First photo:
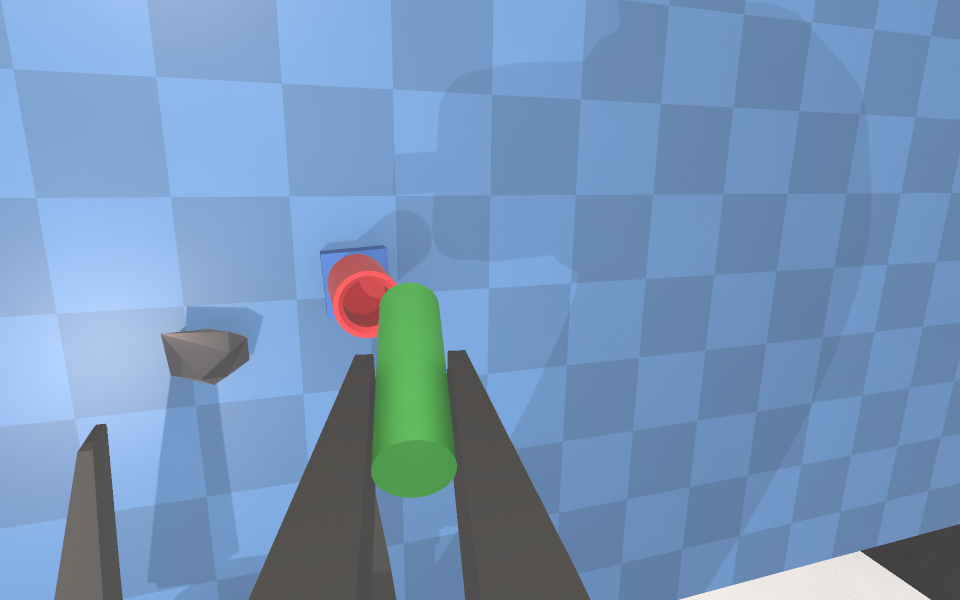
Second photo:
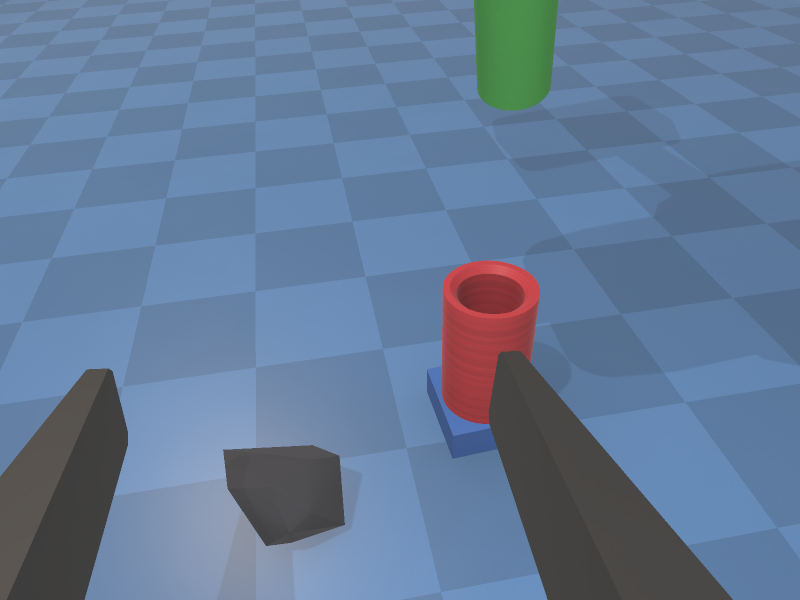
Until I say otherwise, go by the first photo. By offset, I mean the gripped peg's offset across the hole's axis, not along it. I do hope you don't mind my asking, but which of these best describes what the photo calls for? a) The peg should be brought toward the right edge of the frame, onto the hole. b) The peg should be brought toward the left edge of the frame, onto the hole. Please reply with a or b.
b
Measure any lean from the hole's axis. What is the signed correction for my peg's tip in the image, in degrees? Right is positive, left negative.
-9.9°
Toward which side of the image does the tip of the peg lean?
Right
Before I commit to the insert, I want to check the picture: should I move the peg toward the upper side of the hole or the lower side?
Move it toward the lower side in the picture.
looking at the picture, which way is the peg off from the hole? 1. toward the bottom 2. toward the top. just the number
2
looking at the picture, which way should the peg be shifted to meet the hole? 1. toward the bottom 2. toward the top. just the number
1
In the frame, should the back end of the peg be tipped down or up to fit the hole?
up
